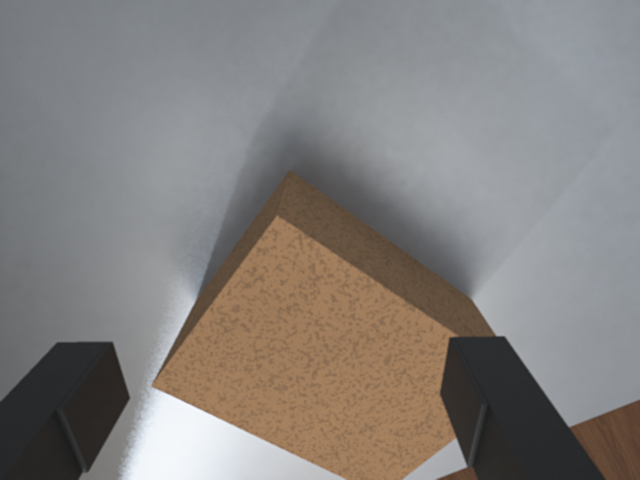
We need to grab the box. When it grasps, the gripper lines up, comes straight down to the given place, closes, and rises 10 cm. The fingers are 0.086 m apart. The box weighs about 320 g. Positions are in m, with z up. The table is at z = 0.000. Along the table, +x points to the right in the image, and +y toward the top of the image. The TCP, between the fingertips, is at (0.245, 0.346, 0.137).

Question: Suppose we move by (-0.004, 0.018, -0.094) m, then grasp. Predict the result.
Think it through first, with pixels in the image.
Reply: Open fingertips: (199, 196) and (379, 193)
Their height above the table: 0.043 m
Way in: clear.
The fingers overlap it by 0.031 m from their tips.
They meet a corner or a slope.
That's too steep for friction to hold.
Answer: It slips out as the fingers close.

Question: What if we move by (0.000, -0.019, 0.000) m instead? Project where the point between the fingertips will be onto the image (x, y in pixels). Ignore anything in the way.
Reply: (286, 417)

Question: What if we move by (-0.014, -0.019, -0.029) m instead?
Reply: (253, 350)
